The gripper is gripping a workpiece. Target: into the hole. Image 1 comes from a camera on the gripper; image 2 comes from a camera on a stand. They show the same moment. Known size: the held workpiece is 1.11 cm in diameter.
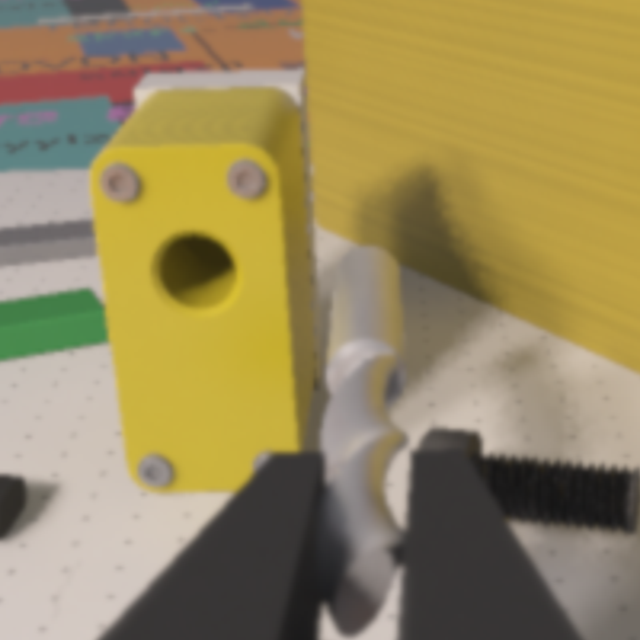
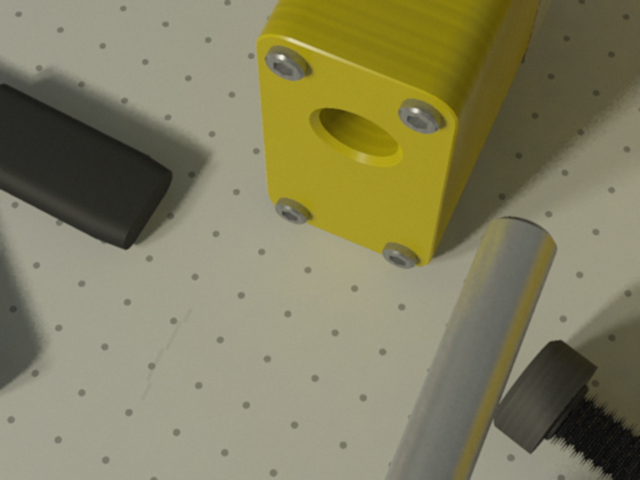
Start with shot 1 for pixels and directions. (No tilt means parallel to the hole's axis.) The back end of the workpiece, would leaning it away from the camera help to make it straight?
Yes
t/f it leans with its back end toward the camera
true
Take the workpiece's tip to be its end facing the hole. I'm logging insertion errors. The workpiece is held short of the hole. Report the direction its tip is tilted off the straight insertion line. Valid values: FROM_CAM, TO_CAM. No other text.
FROM_CAM
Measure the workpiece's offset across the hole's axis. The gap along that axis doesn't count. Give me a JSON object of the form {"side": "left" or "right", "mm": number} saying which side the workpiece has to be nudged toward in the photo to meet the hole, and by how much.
{"side": "left", "mm": 28.2}
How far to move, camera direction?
9.5 mm away from the camera.
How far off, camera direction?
9.5 mm too close to the camera.
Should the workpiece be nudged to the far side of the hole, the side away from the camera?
Yes
